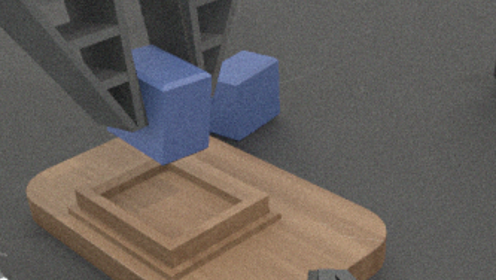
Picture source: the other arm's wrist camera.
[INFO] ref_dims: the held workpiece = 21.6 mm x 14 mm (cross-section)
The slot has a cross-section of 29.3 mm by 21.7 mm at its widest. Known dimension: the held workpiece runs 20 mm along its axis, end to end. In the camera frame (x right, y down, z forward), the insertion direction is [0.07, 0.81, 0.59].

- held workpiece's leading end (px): [157, 142]
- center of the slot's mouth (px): [169, 192]
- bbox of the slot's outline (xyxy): [98, 156, 242, 234]
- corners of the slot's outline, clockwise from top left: [98, 188], [166, 156], [242, 195], [173, 234]
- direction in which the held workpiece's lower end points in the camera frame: [-0.05, 0.81, 0.58]
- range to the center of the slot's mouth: 19.2 cm
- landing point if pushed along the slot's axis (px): [162, 180]
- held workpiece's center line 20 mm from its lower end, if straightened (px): [147, 64]

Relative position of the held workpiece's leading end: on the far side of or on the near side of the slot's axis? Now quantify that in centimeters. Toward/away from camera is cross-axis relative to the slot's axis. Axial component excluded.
far side, 0.58 cm

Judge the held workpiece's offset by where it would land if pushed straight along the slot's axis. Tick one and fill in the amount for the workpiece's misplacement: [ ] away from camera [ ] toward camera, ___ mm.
Away from camera, 5.8 mm

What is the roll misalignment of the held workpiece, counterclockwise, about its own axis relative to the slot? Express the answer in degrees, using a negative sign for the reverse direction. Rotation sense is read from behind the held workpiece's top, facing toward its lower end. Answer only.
0

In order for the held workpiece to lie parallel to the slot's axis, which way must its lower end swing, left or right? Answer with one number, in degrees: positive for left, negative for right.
-7
